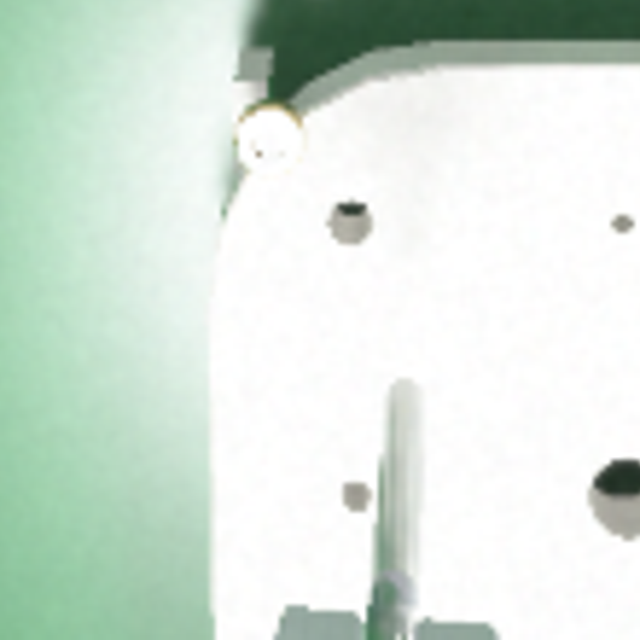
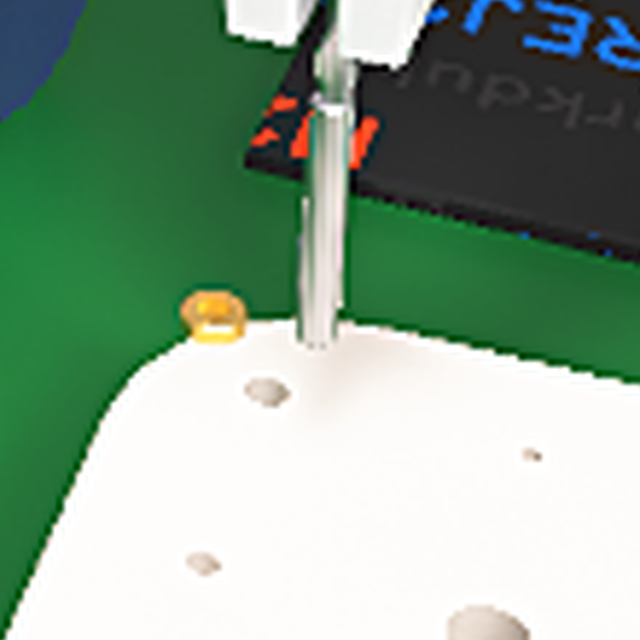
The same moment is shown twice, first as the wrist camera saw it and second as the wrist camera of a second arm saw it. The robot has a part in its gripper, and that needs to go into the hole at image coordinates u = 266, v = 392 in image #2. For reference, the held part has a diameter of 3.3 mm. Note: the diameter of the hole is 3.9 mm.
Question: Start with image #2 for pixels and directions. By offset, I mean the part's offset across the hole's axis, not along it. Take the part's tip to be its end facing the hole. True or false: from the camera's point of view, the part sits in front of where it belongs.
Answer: True
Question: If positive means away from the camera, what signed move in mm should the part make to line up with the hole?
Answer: +7.9 mm
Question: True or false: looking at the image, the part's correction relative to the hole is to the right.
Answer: False
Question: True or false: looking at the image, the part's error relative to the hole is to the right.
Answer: True
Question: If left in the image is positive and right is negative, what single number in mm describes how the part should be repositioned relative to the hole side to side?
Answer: +3.3 mm
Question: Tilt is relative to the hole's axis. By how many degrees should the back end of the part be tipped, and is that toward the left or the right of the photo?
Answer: 3°, toward the right.
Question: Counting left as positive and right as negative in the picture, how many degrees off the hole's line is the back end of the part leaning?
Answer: 3°
